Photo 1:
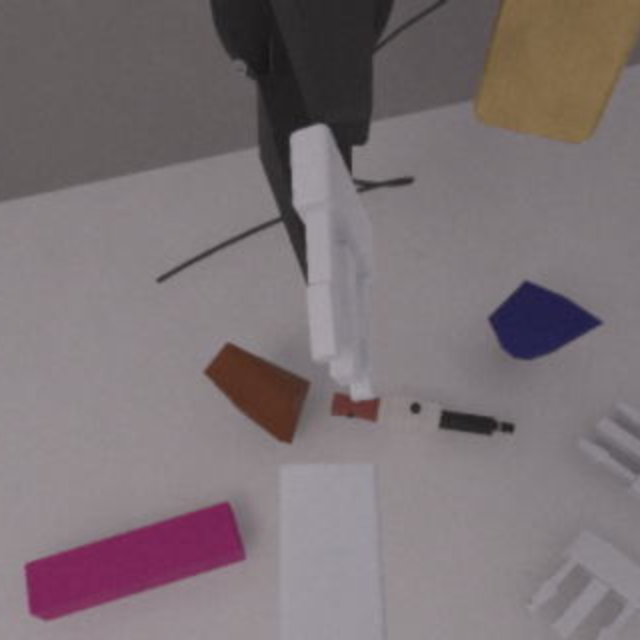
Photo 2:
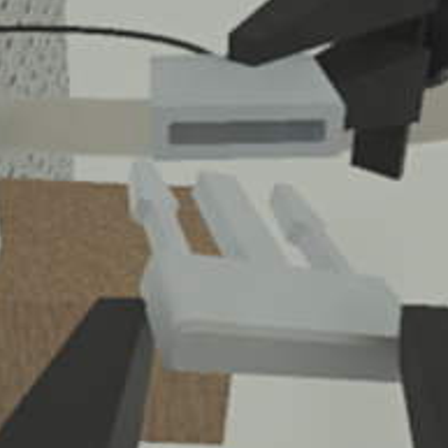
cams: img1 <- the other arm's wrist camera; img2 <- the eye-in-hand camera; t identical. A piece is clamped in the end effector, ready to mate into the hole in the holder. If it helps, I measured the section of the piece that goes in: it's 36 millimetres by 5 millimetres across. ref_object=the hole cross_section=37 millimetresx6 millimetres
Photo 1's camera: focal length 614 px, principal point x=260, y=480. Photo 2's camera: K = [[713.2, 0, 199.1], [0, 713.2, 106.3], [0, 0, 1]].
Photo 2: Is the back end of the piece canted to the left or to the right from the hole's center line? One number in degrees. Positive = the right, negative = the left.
10

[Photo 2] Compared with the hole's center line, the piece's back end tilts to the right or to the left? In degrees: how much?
10° right

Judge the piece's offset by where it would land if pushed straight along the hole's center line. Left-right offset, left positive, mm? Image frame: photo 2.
9.7 mm

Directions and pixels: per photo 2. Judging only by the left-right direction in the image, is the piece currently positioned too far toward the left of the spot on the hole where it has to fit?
Yes

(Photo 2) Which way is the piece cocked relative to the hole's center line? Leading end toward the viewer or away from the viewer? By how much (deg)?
4° toward

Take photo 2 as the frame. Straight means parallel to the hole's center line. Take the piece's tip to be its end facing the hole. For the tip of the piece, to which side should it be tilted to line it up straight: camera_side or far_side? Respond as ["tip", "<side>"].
["tip", "far_side"]

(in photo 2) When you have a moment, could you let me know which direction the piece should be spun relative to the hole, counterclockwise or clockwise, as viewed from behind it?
Counterclockwise

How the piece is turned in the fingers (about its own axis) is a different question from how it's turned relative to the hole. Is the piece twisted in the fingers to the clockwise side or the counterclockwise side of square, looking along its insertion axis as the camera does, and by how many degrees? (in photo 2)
the clockwise side, 22 degrees

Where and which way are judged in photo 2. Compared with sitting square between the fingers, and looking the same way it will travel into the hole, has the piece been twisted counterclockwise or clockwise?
clockwise

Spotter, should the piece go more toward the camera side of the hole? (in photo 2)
No

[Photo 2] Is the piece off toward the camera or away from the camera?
toward the camera
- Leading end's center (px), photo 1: x=346, y=380
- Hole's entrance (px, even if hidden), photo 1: x=326, y=511
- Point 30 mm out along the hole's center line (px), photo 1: x=322, y=363
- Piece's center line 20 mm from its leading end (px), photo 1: x=341, y=291
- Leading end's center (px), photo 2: x=212, y=183
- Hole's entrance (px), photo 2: x=247, y=132
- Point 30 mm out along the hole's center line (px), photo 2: x=268, y=198
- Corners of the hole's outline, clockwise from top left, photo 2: x=168, y=122, x=326, y=119, x=324, y=142, x=168, y=145
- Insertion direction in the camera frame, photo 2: [-0.07, -0.39, 0.92]
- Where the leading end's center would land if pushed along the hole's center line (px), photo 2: x=199, y=113
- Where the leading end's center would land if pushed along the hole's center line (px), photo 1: x=352, y=528

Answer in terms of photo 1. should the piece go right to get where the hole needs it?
no

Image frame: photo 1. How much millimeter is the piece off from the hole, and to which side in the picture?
4.6 mm to the right

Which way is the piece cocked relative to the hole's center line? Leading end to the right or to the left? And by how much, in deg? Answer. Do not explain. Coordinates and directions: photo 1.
1° right

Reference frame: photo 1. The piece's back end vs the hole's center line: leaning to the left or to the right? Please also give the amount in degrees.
1° left
